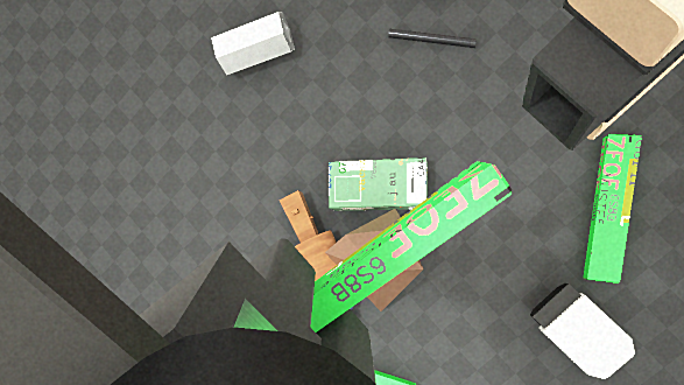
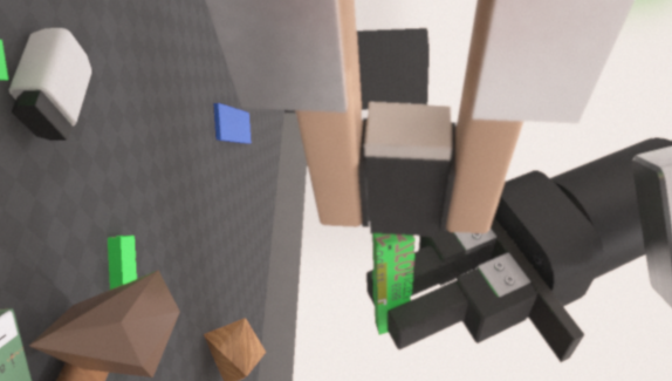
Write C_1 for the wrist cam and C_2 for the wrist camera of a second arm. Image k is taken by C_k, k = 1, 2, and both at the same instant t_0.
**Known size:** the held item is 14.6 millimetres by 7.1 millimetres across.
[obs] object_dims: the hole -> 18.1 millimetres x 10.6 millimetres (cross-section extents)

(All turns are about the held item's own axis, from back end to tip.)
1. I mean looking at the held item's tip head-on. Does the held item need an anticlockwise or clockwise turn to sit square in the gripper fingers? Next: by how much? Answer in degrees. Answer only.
Anticlockwise, 9 deg
